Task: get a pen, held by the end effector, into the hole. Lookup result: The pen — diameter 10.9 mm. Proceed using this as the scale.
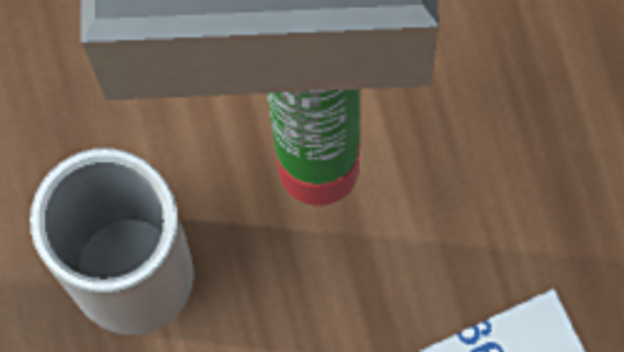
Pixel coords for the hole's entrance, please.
[103, 219]

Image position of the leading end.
[319, 168]

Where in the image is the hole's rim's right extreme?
[163, 219]

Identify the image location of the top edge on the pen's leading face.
[319, 137]

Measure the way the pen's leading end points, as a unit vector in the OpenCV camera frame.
[0.01, 0.19, 0.98]

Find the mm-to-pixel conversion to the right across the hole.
6.8

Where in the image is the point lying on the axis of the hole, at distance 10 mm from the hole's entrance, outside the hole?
[96, 204]

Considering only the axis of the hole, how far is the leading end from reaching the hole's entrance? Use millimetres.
Can't tell exactly from nearly end-on: roughly 5 to 30 mm. A look from the side would help.

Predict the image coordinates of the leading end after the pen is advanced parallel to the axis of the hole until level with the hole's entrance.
[314, 204]

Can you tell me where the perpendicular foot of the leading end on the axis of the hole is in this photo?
[85, 184]

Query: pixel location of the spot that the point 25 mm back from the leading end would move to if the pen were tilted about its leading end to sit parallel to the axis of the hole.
[325, 119]

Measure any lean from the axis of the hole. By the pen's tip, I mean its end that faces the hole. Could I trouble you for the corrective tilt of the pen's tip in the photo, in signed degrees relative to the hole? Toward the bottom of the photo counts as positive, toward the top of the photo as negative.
-4.3°

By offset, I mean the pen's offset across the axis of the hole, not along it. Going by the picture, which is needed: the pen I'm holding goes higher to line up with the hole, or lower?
lower

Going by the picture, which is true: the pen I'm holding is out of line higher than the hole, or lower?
higher

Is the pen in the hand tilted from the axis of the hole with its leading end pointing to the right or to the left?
Right
